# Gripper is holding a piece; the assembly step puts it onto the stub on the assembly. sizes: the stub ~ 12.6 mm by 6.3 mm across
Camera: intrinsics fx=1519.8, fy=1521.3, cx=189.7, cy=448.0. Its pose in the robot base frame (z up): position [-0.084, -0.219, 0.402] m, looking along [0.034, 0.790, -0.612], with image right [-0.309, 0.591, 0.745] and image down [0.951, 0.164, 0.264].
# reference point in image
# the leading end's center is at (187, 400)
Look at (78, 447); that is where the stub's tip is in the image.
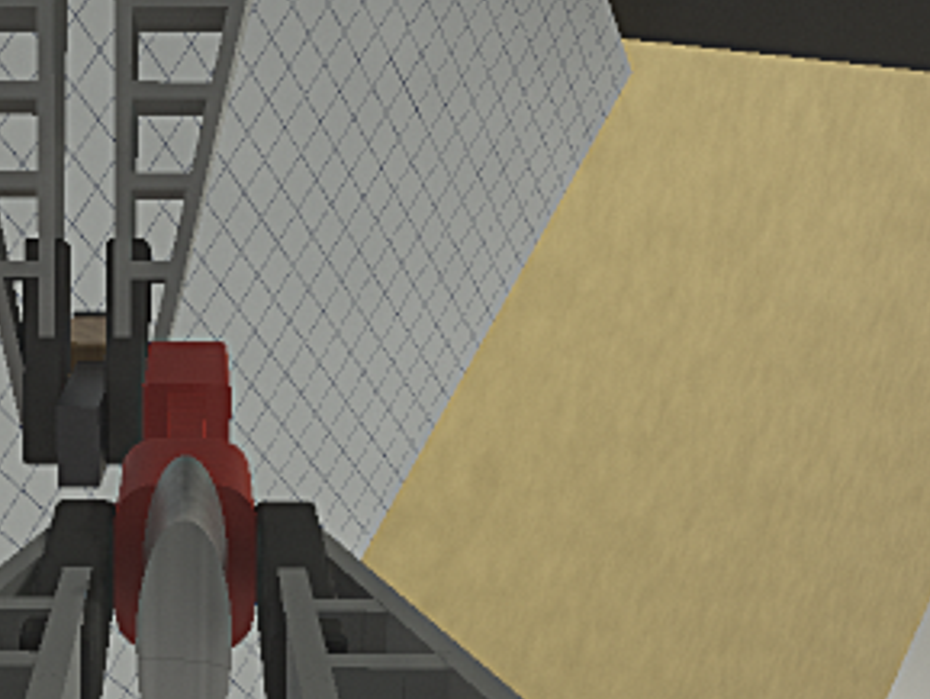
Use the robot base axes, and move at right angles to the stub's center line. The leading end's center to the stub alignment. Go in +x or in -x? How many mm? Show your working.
Move right ≈ -13.5 mm, along [-0.04, 0.65, 0.76]
Move away from the camera ≈ 13.4 mm, along [0.97, 0.22, -0.13]
x: -13.5 × -0.04 + 13.4 × 0.97 = 13.5 mm
So: +x, 13.5 mm

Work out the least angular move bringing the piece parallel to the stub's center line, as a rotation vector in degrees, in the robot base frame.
[2, 1, 0]

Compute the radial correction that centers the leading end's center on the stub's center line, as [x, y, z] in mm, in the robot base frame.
[13.6, -5.7, -12.1]

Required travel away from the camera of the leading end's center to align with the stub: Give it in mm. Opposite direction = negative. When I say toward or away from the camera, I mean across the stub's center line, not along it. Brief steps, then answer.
Leading end at (187, 400), stub at (78, 447)
Gap along the axis ≈ 7.4 mm
Pushed straight on, it lands at (189, 387)
Its miss has a component of 87.6 px towards the camera
Scale that way ≈ 6.52 px/mm
Offset = 87.6 / 6.52 = 13.4 mm
So: 13.4

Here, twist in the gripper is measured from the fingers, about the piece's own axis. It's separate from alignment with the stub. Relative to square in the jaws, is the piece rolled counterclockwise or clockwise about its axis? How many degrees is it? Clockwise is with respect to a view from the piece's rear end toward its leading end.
0 degrees

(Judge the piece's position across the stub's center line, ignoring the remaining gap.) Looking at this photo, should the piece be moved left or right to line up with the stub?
It should be moved left.

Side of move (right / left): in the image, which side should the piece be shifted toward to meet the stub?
Left
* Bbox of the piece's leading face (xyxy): [148, 340, 227, 459]
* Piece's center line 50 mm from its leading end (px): (185, 516)
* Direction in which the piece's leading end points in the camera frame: [0.00, -0.28, 0.96]
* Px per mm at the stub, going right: 6.8
